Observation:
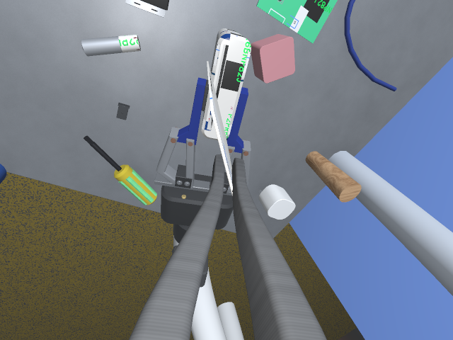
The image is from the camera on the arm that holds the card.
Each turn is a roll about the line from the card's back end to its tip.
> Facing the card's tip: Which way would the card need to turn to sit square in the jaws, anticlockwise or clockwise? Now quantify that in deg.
Anticlockwise, 25°

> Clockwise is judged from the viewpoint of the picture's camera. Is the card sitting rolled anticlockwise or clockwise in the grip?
Anticlockwise

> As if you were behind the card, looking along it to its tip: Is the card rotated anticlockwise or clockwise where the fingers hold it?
Anticlockwise
